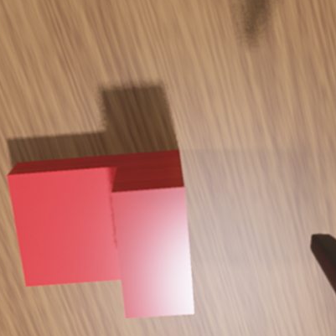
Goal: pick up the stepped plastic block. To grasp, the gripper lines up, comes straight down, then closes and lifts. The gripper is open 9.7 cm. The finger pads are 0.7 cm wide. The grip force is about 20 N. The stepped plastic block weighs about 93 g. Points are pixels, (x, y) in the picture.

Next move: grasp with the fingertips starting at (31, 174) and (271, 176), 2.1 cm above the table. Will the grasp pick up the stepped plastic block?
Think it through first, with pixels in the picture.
Way in: clear.
The fingers overlap it by 2.4 cm from their tips.
Width at the pads: 2.6 cm
Once gripped, the pads press on it head-on.
Weight: about 93 g
Center of mass: (121, 225), 2.7 cm horizontally from the middle of where it's gripped
The pads can hold that.
Answer: Yes
